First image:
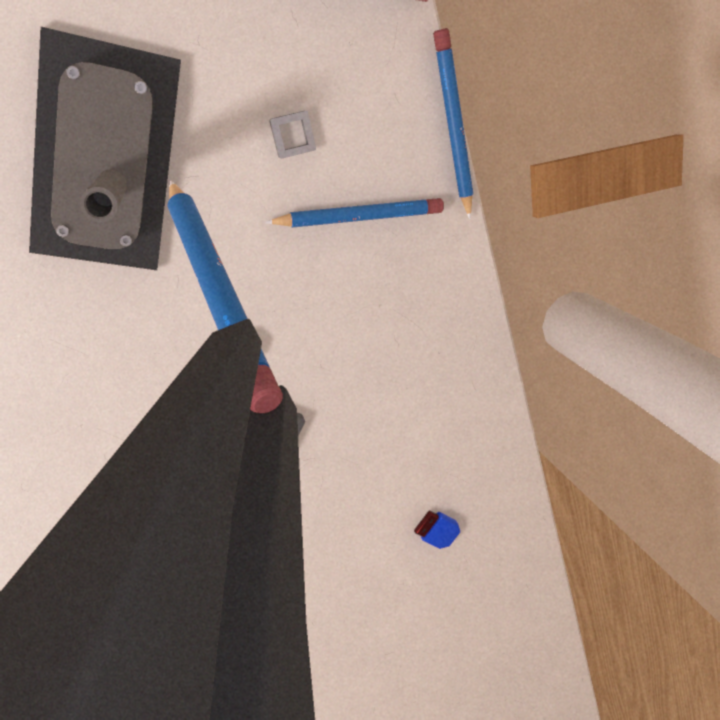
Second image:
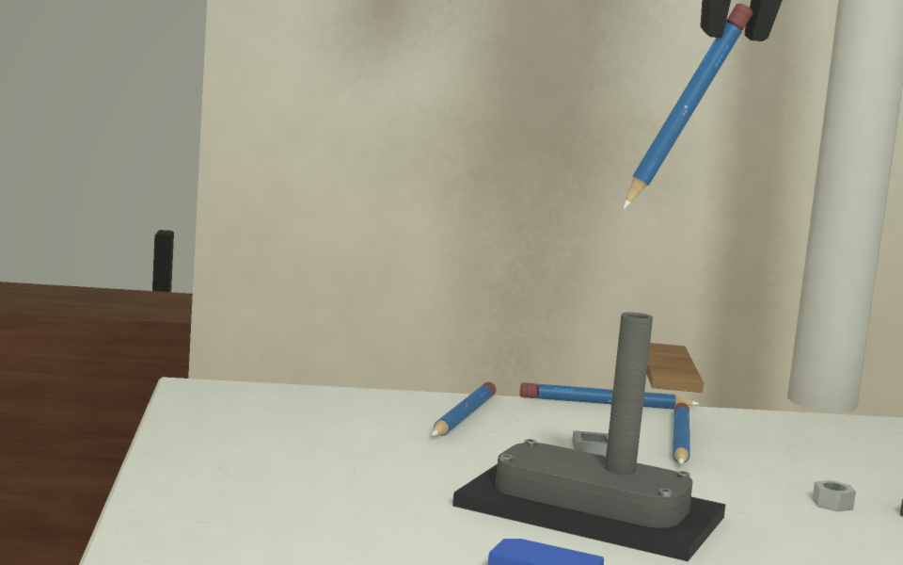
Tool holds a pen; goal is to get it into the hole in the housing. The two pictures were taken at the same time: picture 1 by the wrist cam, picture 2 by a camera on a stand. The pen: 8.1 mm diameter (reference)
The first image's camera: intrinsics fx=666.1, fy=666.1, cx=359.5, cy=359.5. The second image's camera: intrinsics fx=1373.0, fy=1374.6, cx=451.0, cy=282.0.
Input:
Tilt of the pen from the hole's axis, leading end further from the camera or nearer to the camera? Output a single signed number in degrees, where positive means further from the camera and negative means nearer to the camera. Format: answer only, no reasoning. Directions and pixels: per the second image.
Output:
-9
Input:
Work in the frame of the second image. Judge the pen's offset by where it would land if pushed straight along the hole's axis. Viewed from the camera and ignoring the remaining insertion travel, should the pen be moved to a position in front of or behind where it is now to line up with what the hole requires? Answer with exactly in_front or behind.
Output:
in_front
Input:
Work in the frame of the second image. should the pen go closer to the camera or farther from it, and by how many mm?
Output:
closer to the camera, 27.5 mm
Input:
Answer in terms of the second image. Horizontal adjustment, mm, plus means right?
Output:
10.1 mm
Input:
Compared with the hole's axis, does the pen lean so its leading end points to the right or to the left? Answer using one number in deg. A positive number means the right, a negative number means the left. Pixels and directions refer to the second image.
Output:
-25
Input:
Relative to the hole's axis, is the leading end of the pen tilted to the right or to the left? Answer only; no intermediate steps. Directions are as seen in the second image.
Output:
left
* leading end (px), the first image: (171, 181)
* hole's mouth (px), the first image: (99, 204)
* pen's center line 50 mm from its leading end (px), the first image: (212, 277)
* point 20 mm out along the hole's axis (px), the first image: (93, 213)
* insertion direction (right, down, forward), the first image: [-0.26, -0.36, 0.90]
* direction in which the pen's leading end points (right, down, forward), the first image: [-0.40, -0.68, 0.61]
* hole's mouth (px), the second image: (637, 315)
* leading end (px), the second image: (624, 207)
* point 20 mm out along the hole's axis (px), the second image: (642, 267)
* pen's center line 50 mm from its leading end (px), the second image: (686, 105)
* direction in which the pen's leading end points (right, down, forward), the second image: [-0.51, 0.86, 0.08]
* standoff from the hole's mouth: 40.1 mm
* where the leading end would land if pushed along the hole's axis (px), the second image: (614, 300)
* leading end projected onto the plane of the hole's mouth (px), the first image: (170, 169)
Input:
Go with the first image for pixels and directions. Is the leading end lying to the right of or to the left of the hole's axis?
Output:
right
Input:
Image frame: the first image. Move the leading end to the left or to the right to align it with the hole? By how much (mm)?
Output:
left, 26.7 mm
